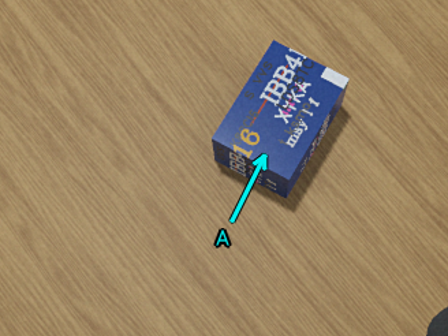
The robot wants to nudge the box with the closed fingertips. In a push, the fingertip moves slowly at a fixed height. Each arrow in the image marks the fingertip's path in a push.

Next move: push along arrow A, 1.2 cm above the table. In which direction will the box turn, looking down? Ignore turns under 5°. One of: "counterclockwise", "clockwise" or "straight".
straight
